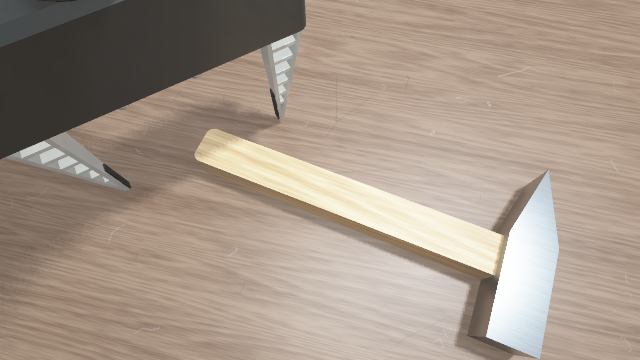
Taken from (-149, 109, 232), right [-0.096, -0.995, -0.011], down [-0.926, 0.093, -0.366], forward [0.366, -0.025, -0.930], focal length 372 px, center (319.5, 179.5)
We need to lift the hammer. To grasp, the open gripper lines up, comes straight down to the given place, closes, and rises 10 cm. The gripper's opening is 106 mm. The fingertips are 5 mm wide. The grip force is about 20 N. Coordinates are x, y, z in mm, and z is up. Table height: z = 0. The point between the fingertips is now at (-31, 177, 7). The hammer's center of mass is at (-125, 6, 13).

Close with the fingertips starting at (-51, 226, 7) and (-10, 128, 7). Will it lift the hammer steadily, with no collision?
No.
